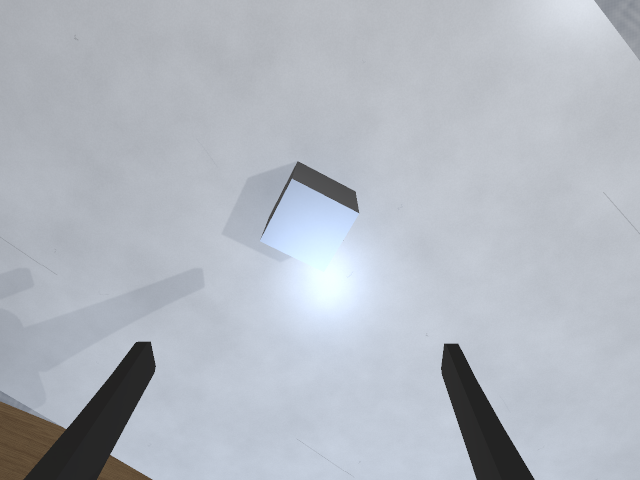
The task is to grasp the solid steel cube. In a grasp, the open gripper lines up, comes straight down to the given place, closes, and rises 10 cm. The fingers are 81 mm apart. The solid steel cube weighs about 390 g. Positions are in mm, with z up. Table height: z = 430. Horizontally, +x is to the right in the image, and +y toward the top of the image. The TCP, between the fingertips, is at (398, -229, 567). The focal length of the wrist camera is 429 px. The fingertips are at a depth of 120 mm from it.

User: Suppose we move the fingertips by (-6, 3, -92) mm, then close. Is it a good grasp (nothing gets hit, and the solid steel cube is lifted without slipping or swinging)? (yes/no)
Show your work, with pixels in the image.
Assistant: Open fingertips: (214, 225) and (385, 224)
Their height above the table: 45 mm
Way in: clear.
Between the pads: nothing. They close 8 mm short of it.
Answer: no

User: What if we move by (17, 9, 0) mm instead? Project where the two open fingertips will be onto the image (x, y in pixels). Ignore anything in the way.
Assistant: (209, 329) and (509, 330)

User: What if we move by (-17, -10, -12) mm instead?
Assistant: (121, 353) and (376, 354)

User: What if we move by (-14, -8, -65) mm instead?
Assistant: (181, 272) and (370, 272)

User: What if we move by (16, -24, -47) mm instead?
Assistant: (246, 328) and (448, 329)

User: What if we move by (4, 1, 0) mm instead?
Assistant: (166, 351) and (457, 353)
